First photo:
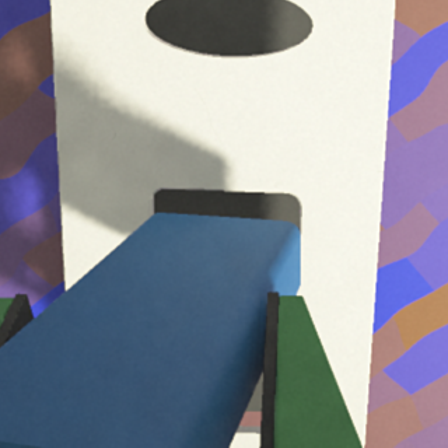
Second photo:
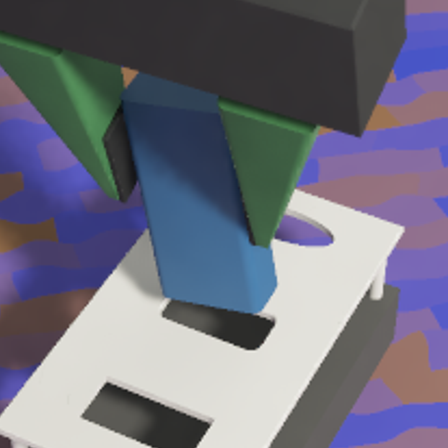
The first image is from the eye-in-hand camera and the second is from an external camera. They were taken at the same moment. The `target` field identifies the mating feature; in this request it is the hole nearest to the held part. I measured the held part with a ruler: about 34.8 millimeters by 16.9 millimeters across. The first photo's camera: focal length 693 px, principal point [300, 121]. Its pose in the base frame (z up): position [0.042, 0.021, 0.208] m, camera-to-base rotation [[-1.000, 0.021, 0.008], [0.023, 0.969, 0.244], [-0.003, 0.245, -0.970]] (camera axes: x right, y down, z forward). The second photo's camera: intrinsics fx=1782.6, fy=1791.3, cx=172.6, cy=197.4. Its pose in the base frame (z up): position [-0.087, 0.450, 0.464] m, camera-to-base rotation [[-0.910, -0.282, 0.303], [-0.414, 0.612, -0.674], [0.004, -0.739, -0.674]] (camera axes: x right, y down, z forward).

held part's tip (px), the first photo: [223, 253]
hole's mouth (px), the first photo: [225, 225]
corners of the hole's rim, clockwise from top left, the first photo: [151, 188], [300, 194], [298, 261], [152, 256]
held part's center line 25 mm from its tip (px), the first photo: [182, 307]
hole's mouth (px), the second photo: [217, 315]
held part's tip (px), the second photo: [219, 288]
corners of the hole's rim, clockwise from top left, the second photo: [181, 279], [279, 316], [255, 352], [156, 313]
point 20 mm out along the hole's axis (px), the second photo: [218, 270]
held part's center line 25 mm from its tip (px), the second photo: [207, 225]
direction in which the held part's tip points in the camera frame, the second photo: [0.16, 0.79, 0.59]
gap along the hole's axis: 13.2 mm
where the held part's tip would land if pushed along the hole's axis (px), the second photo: [218, 318]
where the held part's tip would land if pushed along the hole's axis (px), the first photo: [229, 229]
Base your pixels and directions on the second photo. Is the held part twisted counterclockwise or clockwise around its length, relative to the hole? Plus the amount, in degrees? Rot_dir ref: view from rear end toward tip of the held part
counterclockwise, 2.6 degrees
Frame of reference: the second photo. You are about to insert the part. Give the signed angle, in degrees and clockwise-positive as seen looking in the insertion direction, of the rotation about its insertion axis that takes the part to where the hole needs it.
+2.6°
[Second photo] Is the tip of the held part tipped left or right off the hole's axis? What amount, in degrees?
right, 9.7 degrees
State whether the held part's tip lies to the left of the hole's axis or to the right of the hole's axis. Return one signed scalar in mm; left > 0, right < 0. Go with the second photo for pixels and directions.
-0.5
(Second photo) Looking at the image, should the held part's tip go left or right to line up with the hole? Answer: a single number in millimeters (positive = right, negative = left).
-0.5
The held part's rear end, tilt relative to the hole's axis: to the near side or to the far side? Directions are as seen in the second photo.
far side
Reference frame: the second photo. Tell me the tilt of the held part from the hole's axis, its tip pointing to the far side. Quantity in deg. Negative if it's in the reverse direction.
-5.5
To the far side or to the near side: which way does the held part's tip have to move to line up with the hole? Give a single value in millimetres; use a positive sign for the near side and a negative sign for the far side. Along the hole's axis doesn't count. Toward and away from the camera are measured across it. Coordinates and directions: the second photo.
-1.2
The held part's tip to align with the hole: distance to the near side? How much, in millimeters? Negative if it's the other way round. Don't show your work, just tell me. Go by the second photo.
-1.2
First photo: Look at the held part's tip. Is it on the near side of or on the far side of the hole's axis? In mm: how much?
far side, 0.7 mm
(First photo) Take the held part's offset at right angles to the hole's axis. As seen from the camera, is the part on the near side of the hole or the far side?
far
